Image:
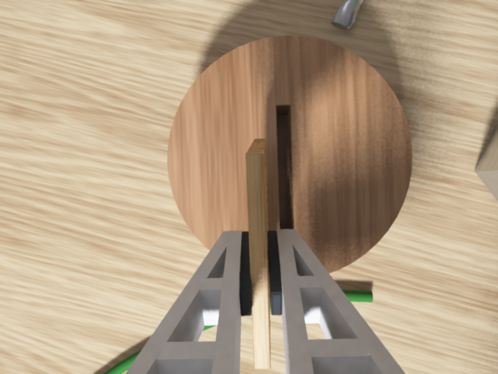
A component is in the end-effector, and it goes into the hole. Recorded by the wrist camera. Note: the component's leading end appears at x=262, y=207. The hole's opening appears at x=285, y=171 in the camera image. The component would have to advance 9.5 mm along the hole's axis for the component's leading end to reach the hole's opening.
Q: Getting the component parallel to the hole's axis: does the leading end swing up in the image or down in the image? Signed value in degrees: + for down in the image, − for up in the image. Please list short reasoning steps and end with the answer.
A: Leading end at x=262, y=207
50 mm back along its center line: x=259, y=259
If it were straight, that would be at x=259, y=222
The difference has a component of 36.8 px down in the image
At about 4.34 px/mm, that's 36.8 / 4.34 = 8.5 mm
Its rear end leans asin(8.5 / 50) = 10° that way, so its leading end points up in the image
Answer: +10

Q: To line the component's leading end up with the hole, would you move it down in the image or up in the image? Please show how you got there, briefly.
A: Leading end at x=262, y=207, hole at x=285, y=171
Gap along the axis ≈ 9.5 mm
Pushed straight in, it lands at x=262, y=205
Its miss has a component of 34.0 px down in the image
Scale that way ≈ 2.6 px/mm
Offset = 34.0 / 2.6 = 13.1 mm
Answer: up
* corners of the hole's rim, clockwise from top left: x=276, y=105, x=290, y=104, x=294, y=238, x=280, y=238
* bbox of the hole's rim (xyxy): [276, 104, 294, 238]
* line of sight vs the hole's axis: 3 degrees
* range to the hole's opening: 14.6 cm
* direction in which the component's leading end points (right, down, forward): [0.05, -0.18, 0.98]
